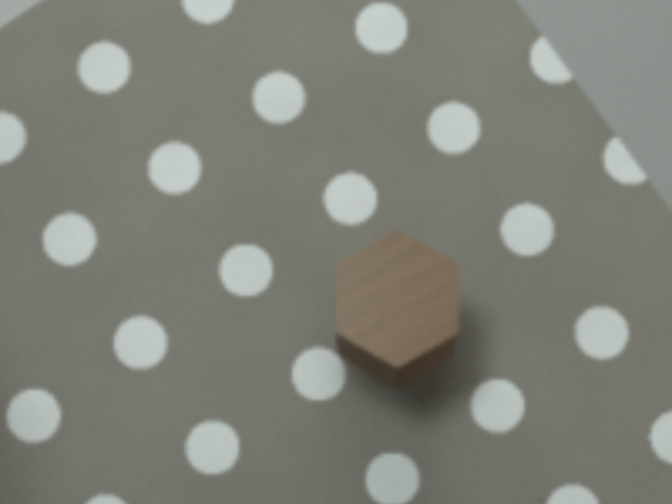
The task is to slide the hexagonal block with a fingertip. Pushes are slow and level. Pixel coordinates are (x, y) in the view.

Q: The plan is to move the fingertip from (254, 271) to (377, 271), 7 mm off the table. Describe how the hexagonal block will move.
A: It slides, and turns clockwise by about 20° (seen from above).
